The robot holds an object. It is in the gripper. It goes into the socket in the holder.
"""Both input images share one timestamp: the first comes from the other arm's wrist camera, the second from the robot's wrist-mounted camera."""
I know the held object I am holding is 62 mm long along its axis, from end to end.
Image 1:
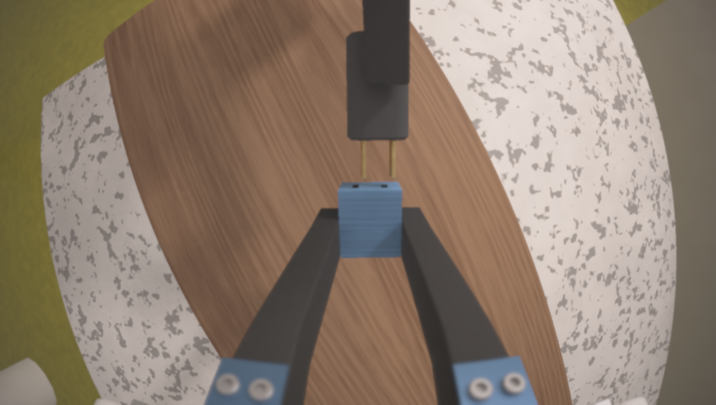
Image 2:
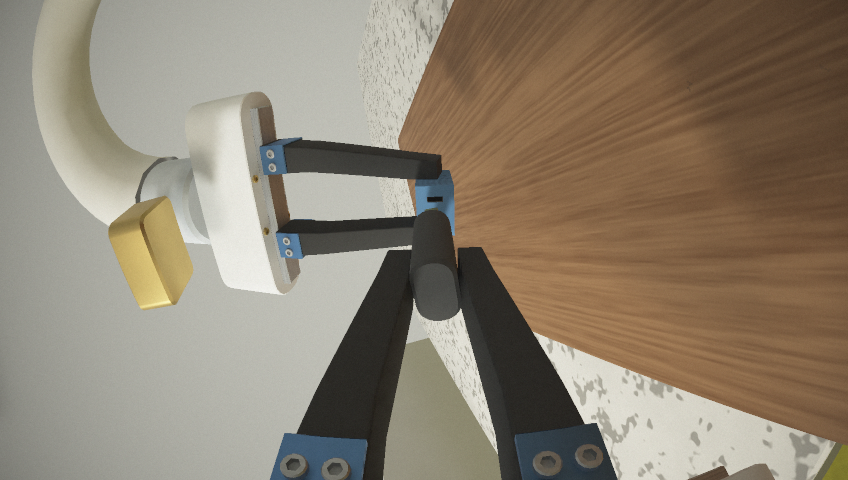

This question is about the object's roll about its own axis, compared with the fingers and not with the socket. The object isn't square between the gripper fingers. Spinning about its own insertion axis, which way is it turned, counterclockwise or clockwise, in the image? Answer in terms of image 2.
counterclockwise

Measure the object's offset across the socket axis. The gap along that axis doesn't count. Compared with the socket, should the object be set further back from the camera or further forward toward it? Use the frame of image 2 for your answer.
Further forward

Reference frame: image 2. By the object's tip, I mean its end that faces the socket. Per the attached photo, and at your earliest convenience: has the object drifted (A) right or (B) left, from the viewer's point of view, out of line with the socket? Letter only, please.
B

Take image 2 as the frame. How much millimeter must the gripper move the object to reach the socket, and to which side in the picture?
1 mm to the right

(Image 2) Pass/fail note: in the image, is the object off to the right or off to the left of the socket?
Off to the left

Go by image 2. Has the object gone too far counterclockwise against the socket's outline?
Yes

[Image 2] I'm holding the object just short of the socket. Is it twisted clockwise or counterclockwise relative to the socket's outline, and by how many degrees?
Counterclockwise, 8 degrees.
